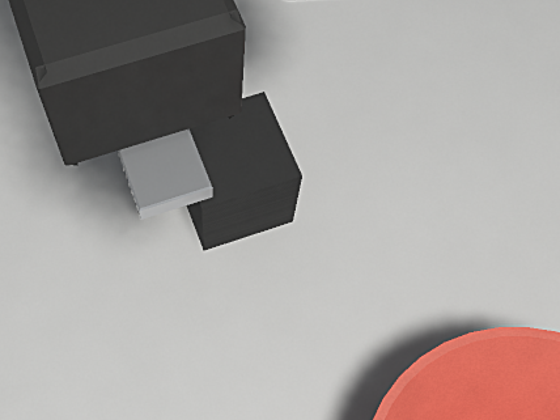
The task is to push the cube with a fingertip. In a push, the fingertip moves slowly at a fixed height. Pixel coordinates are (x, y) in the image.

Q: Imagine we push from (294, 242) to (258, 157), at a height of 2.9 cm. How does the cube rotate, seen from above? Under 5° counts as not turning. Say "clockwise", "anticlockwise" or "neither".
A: anticlockwise

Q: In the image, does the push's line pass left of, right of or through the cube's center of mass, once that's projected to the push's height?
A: Right of it

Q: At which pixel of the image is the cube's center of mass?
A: (233, 173)
